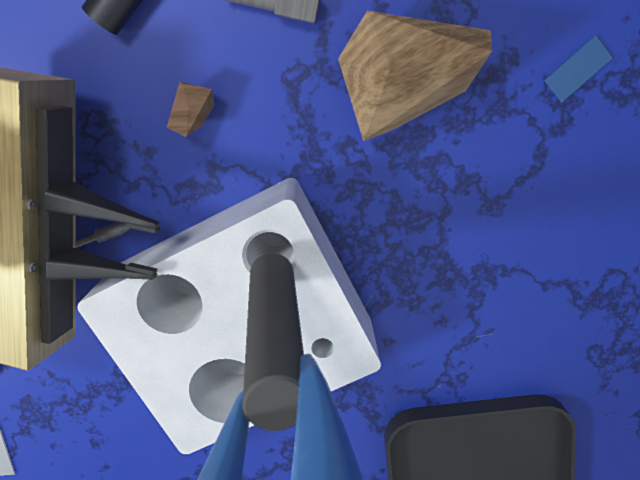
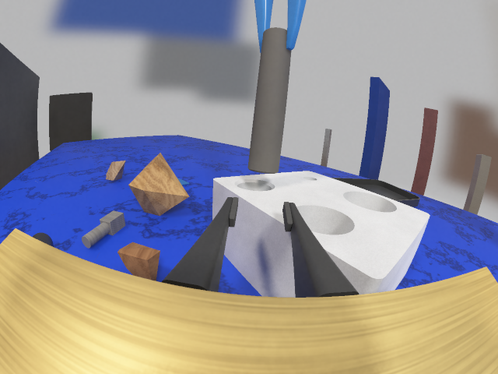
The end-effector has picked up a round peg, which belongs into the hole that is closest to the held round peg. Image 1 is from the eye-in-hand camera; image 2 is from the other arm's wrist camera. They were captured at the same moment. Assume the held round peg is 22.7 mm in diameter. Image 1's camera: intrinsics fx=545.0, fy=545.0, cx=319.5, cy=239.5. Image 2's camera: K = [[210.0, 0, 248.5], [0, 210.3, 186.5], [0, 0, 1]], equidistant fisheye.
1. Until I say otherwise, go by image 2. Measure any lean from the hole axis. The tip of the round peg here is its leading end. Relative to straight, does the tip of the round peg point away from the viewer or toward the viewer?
toward
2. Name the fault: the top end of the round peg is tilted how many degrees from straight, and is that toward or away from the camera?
5.1 degrees away from the camera
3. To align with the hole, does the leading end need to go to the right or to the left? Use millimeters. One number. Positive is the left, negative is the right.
4.9
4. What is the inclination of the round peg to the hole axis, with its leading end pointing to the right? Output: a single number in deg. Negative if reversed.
-1.4
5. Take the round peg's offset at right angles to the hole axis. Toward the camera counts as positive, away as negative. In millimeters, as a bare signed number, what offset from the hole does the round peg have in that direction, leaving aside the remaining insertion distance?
-2.5
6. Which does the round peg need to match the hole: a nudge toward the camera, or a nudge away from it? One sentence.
It needs a nudge toward the camera.
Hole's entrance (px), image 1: (269, 256)
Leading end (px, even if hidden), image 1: (271, 272)
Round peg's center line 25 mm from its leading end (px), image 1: (272, 293)
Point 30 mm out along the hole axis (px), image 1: (265, 277)
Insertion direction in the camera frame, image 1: [-0.01, -0.32, 0.95]
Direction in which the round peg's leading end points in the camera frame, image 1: [-0.10, -0.35, 0.93]
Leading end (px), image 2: (262, 171)
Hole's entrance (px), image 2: (254, 184)
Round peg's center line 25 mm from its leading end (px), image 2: (266, 137)
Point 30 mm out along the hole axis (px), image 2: (258, 143)
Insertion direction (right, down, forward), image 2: [-0.08, 0.95, 0.29]
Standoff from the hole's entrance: 10.2 mm
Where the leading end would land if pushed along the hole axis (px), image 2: (261, 184)
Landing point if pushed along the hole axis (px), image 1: (273, 265)
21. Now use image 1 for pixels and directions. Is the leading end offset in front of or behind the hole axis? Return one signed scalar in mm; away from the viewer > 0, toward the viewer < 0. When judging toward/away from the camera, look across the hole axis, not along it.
4.9
